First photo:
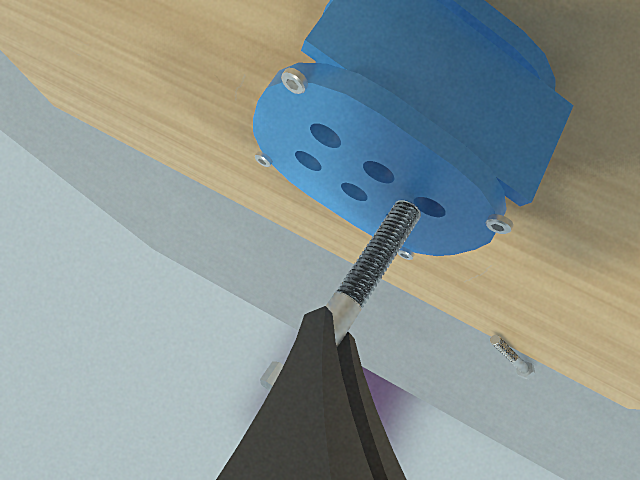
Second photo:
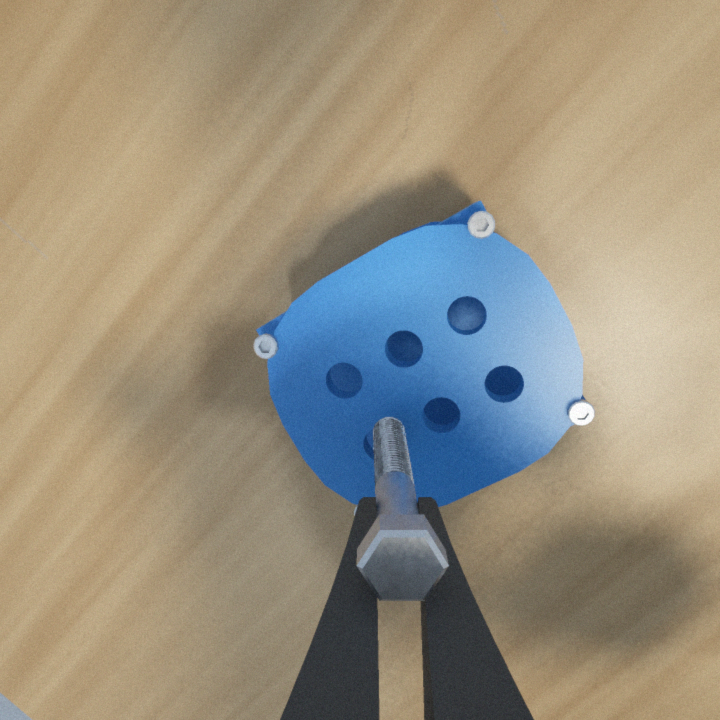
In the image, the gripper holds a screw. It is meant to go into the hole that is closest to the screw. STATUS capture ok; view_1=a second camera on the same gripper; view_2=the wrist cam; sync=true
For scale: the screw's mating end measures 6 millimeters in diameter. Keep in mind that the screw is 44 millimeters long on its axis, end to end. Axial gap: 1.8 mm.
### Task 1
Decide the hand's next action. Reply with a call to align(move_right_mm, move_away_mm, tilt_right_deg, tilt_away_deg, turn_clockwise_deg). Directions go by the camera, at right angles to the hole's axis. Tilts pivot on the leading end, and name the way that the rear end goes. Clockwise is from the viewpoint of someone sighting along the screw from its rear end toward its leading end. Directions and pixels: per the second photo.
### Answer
align(-0.6, 3.7, -8, 1, 0)
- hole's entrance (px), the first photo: (429, 207)
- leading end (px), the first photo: (408, 209)
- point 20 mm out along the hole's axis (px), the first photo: (385, 292)
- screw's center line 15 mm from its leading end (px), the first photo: (371, 265)
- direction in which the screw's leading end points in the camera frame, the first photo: [0.55, -0.75, 0.38]
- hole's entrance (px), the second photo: (381, 444)
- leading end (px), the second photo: (388, 431)
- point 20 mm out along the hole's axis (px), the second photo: (367, 490)
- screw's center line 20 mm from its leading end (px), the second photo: (393, 478)
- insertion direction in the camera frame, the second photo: [0.14, -0.23, 0.96]
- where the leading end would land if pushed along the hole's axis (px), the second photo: (389, 428)
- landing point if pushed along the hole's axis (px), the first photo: (412, 201)
